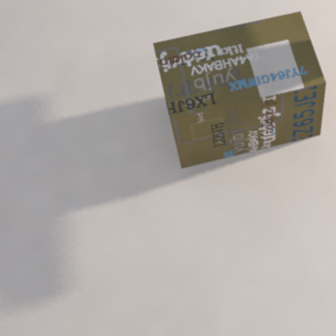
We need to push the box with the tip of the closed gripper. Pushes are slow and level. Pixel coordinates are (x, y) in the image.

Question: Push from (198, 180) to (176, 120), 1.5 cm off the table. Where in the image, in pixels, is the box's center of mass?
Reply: (240, 91)

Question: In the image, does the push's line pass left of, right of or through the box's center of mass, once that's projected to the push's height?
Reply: Left of it

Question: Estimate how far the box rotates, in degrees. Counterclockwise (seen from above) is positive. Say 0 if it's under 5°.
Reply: -32
